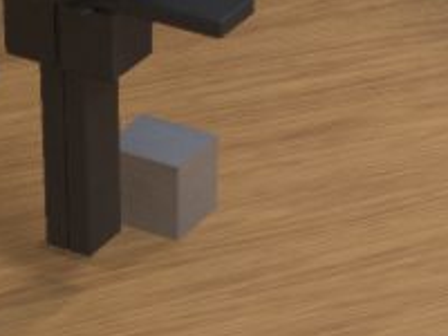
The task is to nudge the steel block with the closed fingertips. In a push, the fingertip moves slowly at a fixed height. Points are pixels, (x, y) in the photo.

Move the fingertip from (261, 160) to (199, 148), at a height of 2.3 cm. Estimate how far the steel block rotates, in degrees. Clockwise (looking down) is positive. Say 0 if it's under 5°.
-9

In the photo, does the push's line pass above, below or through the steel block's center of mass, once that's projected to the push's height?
Above it

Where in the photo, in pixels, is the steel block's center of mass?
(160, 177)

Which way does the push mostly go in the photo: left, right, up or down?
left
